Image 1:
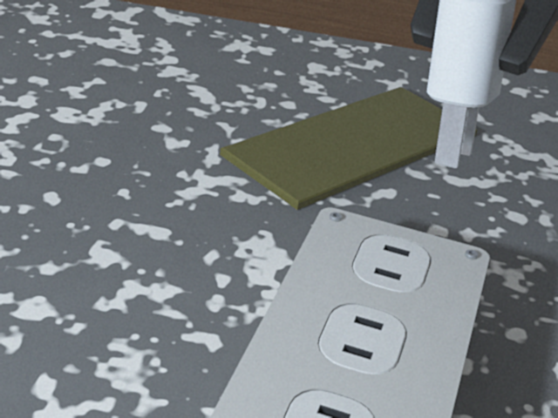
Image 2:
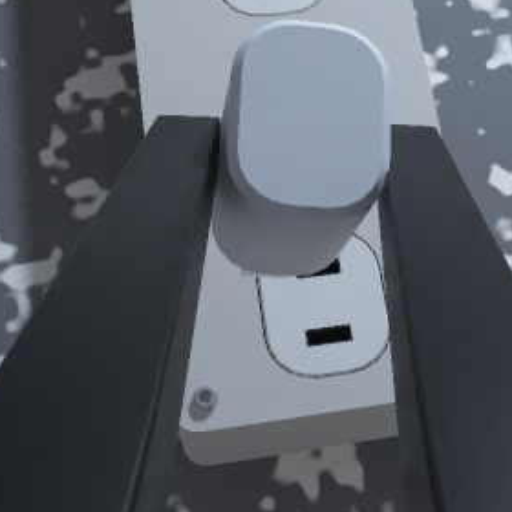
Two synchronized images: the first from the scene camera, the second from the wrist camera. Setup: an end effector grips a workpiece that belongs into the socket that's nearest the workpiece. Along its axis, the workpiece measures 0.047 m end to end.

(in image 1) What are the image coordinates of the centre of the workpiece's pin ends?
(453, 159)
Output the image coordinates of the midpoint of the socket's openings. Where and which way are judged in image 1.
(392, 262)
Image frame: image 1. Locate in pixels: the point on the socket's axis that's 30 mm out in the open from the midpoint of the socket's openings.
(411, 177)
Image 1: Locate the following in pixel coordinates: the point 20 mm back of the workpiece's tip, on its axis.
(464, 89)
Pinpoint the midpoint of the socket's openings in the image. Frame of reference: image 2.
(323, 301)
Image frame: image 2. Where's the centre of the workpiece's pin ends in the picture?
(265, 229)
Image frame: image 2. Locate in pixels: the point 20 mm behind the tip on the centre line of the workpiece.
(282, 188)
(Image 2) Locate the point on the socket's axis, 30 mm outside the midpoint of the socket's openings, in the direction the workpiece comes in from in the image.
(330, 230)
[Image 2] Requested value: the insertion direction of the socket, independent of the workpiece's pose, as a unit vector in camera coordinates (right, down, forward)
[-0.13, 0.42, 0.90]
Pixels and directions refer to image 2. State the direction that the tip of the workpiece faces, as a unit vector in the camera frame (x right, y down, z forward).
[-0.25, 0.26, 0.93]
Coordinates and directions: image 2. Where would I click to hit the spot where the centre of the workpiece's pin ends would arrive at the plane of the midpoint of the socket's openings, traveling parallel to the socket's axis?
(268, 320)
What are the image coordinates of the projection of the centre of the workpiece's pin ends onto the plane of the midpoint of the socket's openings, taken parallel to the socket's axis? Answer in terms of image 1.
(425, 267)
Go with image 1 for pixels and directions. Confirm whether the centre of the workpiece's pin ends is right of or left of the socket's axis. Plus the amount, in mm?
10.0 mm right
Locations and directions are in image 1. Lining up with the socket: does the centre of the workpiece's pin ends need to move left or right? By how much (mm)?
10.0 mm left
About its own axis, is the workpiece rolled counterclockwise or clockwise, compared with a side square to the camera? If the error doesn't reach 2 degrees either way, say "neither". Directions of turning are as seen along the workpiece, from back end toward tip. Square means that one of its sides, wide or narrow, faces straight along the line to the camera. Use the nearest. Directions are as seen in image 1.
Clockwise
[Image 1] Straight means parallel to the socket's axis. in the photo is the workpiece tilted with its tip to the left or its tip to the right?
right
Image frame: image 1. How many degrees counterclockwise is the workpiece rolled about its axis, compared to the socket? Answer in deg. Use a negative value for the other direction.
-9.6
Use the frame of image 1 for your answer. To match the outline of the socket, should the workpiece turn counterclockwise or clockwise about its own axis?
Counterclockwise
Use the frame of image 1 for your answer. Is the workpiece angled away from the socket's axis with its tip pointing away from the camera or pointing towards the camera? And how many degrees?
10.5 degrees towards
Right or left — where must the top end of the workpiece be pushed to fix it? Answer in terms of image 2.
It must be pushed to the left.
